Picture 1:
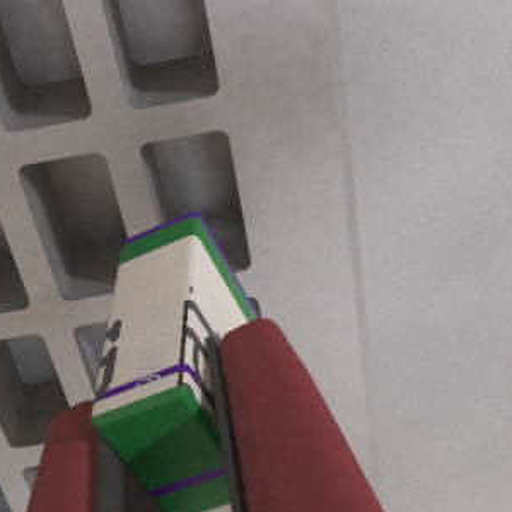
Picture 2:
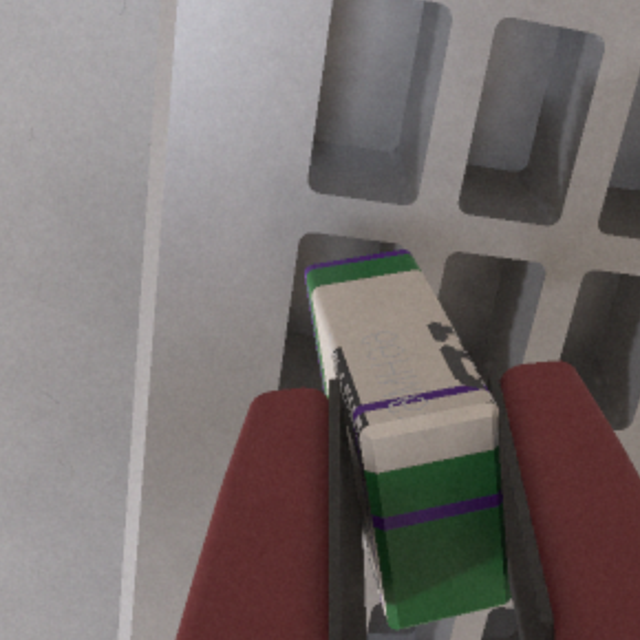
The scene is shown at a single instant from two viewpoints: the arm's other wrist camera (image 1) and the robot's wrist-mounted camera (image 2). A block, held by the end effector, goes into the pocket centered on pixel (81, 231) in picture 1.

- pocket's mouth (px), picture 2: (479, 339)
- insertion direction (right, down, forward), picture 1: [-0.07, -0.63, 0.78]
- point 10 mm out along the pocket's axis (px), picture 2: (496, 385)
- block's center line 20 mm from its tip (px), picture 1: (189, 392)
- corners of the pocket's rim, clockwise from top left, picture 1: (14, 166), (103, 150), (142, 288), (62, 302)
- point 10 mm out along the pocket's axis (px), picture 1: (75, 269)
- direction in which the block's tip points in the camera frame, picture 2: [-0.28, -0.50, 0.82]
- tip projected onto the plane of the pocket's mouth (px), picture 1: (194, 238)
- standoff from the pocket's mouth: 11 mm

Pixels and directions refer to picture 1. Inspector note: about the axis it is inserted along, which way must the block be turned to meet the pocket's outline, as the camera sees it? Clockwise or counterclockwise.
clockwise

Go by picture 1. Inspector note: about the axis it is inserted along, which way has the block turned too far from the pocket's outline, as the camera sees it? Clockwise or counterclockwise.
counterclockwise
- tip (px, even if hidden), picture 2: (369, 344)
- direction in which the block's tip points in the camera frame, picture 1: [-0.01, -0.68, 0.74]

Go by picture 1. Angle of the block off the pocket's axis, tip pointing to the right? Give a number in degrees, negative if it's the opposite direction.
3

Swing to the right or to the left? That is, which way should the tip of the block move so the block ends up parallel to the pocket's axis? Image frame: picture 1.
left
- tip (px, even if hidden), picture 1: (196, 283)
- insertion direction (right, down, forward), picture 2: [-0.20, -0.54, 0.82]

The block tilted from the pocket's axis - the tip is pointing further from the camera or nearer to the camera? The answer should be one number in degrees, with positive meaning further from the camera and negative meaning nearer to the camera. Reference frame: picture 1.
-4
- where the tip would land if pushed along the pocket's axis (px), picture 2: (358, 292)
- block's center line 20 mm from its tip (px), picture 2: (411, 448)

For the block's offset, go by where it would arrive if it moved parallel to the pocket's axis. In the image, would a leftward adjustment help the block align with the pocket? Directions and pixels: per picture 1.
Yes

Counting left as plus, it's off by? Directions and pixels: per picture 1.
-15 mm
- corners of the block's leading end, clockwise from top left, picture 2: (311, 268), (402, 253), (421, 412), (337, 428)
